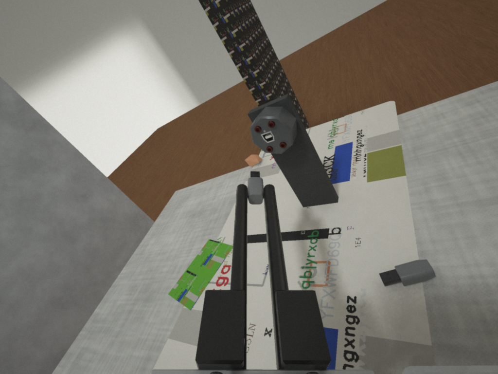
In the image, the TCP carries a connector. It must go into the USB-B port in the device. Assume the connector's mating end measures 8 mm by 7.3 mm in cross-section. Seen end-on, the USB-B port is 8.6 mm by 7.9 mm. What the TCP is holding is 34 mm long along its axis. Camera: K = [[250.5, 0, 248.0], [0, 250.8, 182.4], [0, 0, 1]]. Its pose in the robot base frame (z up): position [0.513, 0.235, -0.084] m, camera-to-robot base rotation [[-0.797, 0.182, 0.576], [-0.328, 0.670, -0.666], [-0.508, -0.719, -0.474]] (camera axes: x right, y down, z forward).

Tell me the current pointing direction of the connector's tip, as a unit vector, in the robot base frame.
[0.36, -0.93, 0.04]

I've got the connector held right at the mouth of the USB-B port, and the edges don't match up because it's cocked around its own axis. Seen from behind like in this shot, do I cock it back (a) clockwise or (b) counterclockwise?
b

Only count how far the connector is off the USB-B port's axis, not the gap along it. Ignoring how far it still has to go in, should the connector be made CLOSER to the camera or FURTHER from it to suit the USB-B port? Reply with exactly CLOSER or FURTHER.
CLOSER

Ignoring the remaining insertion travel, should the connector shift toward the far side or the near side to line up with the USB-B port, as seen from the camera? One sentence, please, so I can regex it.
It should shift toward the near side.

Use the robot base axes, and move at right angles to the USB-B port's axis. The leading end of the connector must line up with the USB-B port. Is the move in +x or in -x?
-x

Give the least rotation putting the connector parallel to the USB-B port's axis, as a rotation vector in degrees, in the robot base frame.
[2, 0, -21]

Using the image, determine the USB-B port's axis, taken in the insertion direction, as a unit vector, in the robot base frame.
[0.00, -1.00, 0.00]

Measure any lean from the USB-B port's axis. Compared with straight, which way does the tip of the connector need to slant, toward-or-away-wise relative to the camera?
Toward the camera

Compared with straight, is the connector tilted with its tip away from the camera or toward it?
It's tilted with its tip away from the camera.

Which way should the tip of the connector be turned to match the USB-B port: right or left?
Right
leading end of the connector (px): (254, 174)
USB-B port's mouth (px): (268, 137)
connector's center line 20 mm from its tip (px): (255, 188)
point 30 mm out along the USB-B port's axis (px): (258, 157)
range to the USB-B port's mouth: 23.1 cm
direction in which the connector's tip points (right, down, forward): [0.00, -0.59, 0.81]
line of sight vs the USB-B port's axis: 37.1°
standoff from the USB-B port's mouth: 33.4 mm
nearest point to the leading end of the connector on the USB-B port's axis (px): (257, 159)
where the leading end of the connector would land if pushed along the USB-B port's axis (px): (265, 151)
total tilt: 21.1°
